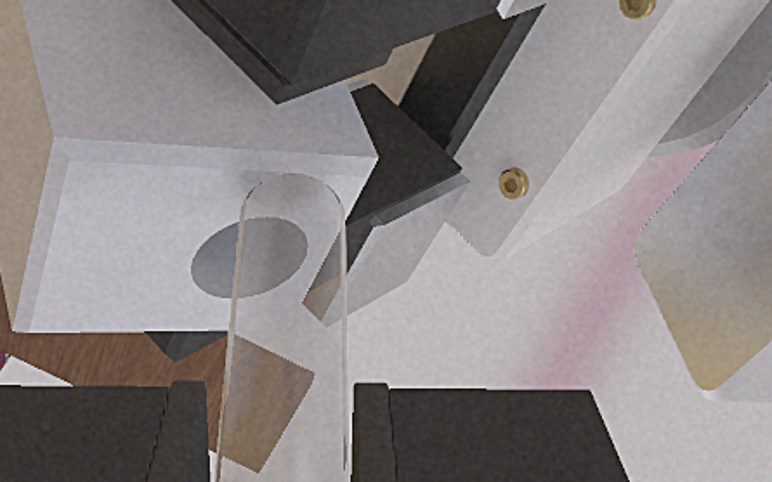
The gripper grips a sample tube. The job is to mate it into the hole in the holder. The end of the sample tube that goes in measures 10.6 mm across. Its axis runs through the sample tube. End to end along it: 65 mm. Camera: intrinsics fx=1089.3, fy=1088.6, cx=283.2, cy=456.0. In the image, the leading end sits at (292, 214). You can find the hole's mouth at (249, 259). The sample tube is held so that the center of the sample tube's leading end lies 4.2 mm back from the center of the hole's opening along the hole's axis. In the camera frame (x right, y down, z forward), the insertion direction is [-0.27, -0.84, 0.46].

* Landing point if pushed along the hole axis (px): (281, 183)
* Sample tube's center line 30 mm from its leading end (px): (284, 428)
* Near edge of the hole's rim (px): (235, 222)
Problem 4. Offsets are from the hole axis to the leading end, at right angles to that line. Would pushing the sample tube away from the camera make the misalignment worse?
No
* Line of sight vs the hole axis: 52°
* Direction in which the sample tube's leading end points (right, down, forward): [0.03, -0.73, 0.68]
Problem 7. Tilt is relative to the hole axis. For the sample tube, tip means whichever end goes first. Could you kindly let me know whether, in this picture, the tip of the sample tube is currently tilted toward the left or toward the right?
The tip is tilted toward the right.
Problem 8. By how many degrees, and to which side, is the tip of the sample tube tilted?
14° to the right
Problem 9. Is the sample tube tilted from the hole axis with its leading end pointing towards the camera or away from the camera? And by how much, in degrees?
Away, 18°
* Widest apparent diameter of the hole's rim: 120 px
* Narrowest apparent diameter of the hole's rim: 75 px
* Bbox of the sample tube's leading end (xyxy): [245, 173, 340, 253]
